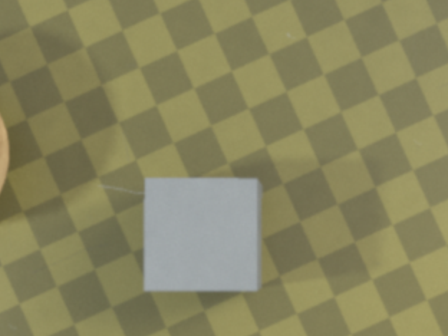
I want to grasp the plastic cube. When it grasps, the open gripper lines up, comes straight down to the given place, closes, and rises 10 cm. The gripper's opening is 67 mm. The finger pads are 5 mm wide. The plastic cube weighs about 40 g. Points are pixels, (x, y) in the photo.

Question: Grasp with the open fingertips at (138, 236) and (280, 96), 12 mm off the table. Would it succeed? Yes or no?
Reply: No
